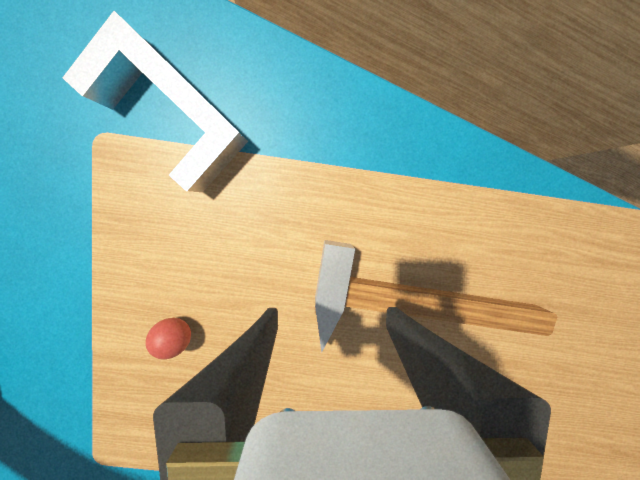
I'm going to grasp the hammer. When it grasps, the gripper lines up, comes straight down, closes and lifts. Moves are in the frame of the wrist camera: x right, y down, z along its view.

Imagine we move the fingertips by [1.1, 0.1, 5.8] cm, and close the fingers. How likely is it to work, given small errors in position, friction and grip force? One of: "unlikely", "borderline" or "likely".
unlikely
